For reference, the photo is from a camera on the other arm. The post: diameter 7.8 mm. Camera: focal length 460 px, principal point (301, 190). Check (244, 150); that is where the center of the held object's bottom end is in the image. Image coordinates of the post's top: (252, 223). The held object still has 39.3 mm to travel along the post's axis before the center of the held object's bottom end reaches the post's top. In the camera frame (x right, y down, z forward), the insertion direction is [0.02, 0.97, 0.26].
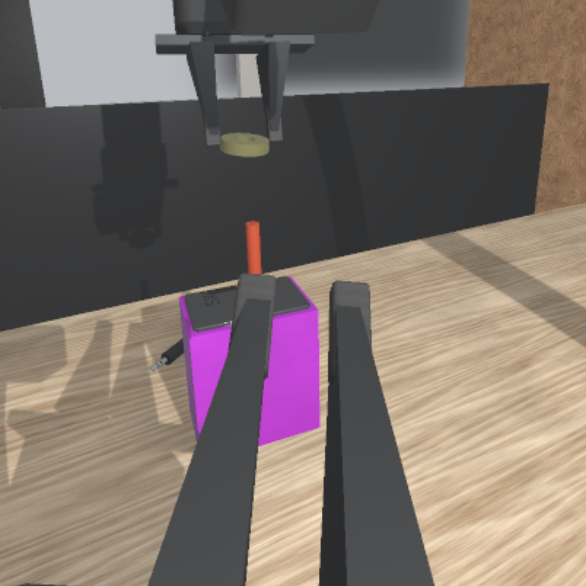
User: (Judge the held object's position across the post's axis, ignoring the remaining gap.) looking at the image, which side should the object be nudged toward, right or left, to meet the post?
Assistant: right
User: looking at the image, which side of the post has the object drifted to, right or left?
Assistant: left
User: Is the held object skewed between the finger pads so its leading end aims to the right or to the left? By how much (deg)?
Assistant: Can't tell exactly from this view: probably between 9° left and 20° right. A closer look or another angle would help.
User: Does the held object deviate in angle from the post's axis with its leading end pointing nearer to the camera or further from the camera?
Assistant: further
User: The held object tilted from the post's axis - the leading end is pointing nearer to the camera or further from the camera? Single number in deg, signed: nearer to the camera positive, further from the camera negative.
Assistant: -6
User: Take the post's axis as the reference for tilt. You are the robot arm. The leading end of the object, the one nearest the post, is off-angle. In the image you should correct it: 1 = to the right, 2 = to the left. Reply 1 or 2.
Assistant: 1
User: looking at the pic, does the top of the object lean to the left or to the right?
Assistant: right
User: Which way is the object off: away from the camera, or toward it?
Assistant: away
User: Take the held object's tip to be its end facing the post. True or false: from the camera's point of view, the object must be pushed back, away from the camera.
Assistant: False
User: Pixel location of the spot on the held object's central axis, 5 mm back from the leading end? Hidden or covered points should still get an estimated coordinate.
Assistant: (244, 141)
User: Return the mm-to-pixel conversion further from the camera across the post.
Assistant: 0.6
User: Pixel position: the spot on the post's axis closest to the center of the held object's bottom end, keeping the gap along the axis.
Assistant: (248, 154)
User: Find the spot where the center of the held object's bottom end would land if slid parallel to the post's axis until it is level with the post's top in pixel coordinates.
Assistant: (247, 215)
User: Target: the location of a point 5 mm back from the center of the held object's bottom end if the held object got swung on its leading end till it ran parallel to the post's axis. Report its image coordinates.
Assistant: (243, 141)
